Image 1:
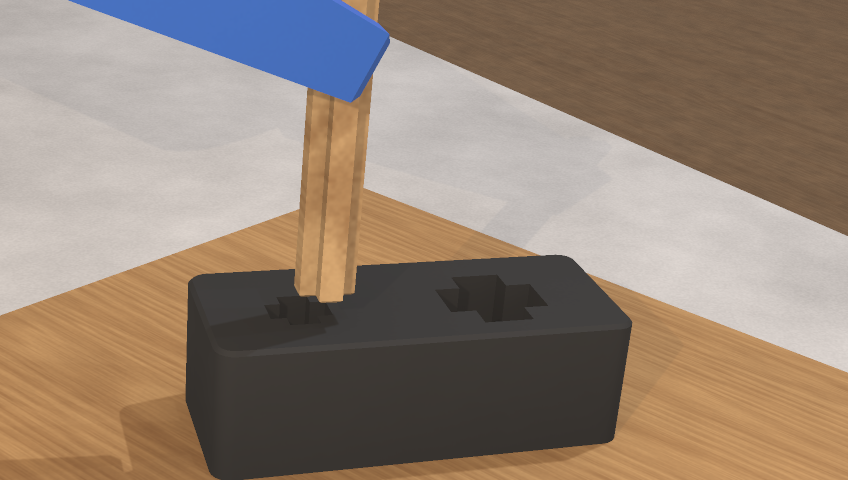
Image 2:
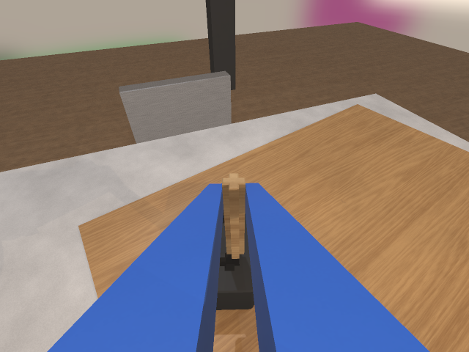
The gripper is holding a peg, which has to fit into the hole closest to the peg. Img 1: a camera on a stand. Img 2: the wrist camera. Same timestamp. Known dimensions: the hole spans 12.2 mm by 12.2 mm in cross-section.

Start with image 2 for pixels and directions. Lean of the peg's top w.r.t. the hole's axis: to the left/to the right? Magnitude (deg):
1 degree left

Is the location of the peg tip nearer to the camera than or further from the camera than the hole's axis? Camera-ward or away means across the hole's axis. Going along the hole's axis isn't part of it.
Further

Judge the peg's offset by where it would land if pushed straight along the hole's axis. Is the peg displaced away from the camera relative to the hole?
Yes

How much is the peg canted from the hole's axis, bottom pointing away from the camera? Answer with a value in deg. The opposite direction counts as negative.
-1

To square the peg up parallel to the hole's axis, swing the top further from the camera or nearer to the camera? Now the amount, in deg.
1 degree nearer

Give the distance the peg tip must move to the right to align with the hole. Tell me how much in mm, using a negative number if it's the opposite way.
-3.8
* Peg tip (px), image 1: (324, 291)
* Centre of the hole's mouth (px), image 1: (298, 309)
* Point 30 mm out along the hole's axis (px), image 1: (306, 164)
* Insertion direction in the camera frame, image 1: [-0.09, 0.92, 0.39]
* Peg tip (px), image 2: (235, 251)
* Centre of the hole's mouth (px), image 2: (229, 261)
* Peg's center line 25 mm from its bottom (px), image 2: (234, 226)
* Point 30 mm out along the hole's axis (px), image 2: (228, 233)
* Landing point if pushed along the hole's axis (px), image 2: (235, 255)
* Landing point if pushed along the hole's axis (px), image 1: (322, 317)

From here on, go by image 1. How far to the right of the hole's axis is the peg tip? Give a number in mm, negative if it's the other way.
4.7

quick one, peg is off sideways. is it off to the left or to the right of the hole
to the right
